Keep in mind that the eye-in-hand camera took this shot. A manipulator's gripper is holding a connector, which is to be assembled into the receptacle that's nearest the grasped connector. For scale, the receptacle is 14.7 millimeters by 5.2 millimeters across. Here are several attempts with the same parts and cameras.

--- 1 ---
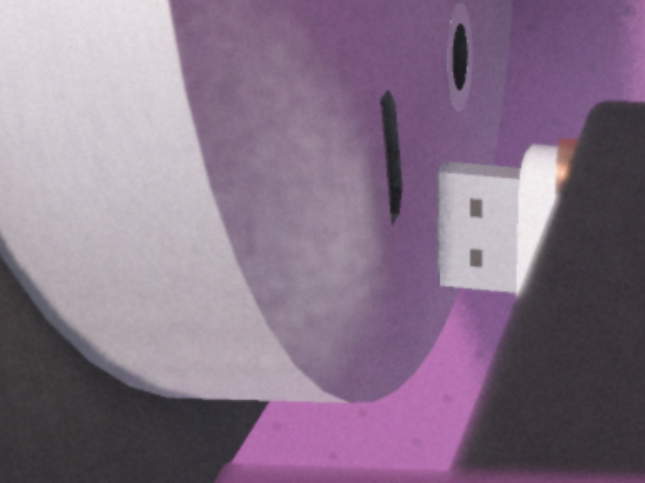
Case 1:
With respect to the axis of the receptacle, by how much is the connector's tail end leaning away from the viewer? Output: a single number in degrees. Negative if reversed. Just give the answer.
1

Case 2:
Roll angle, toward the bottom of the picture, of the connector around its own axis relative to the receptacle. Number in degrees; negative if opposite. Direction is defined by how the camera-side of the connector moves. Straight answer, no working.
2

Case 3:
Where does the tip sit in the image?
(442, 220)

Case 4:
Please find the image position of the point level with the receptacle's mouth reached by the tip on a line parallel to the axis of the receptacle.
(397, 218)

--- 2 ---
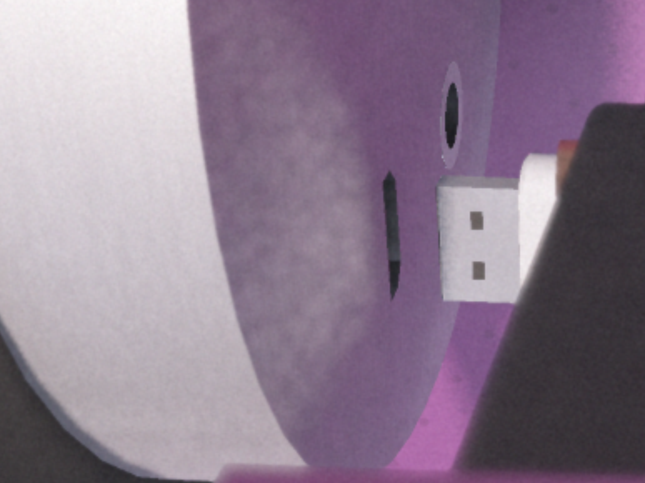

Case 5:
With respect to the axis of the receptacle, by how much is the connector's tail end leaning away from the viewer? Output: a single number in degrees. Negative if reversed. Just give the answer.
0

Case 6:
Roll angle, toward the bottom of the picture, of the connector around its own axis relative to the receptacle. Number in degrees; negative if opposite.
0

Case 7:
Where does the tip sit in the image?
(442, 234)

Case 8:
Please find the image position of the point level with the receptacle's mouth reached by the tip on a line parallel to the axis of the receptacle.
(392, 232)
